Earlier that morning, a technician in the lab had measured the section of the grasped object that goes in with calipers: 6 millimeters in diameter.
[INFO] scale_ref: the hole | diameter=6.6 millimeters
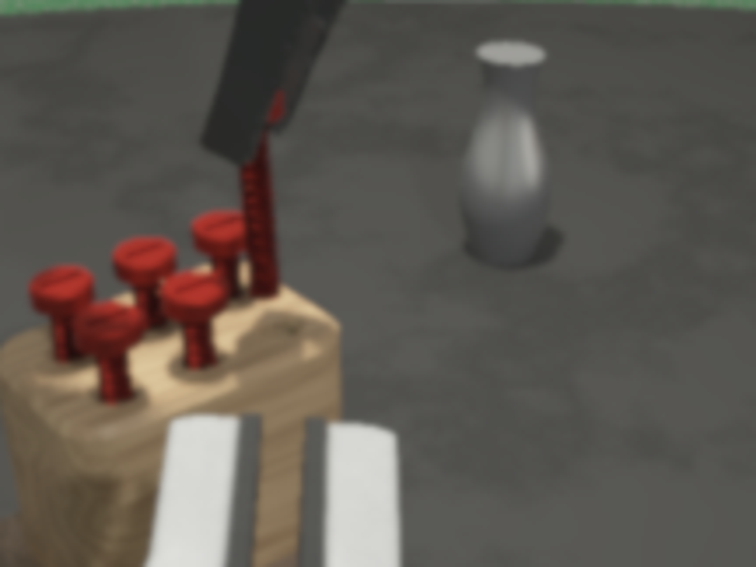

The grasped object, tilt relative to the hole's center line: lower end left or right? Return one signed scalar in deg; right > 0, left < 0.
2
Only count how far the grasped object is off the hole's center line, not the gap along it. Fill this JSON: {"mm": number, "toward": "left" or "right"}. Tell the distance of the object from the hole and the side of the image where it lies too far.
{"mm": 2.1, "toward": "left"}
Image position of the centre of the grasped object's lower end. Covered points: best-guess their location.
(265, 295)
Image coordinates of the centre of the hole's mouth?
(278, 325)
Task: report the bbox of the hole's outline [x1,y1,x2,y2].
[259, 315, 297, 334]
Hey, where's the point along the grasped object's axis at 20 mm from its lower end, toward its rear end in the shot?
(256, 187)
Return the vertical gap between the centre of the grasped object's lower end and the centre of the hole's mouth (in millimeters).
5.6 mm
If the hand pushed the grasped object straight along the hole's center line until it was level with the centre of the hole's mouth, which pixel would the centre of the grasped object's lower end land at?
(266, 323)
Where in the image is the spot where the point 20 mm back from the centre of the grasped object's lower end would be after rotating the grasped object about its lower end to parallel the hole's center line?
(260, 191)
